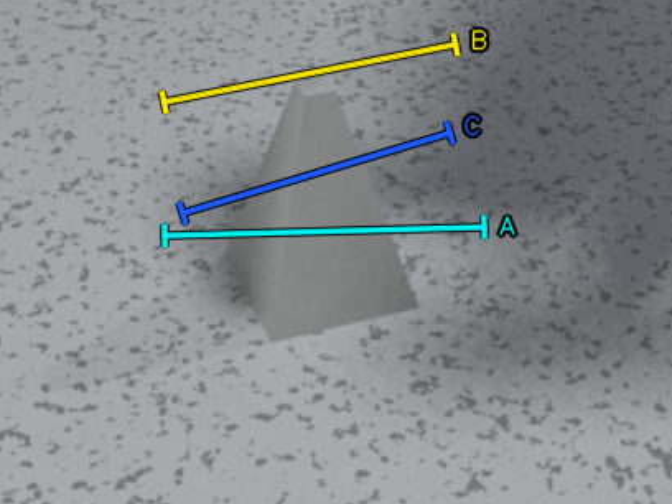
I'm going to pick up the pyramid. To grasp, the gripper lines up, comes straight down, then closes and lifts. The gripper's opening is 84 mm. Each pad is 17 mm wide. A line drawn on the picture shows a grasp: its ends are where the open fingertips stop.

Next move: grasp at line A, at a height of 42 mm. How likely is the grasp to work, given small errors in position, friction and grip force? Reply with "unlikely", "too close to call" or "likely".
unlikely
